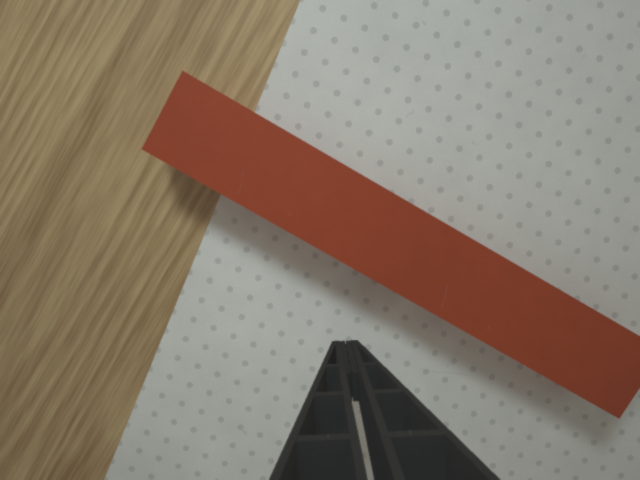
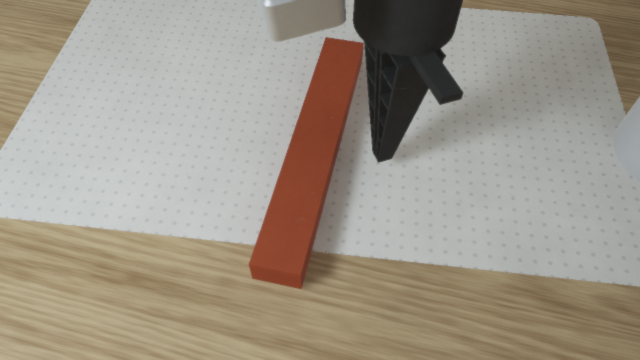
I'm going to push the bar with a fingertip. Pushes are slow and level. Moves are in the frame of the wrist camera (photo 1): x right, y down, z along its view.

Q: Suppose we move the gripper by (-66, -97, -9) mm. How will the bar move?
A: It slides, and turns clockwise by about 10° (seen from above).
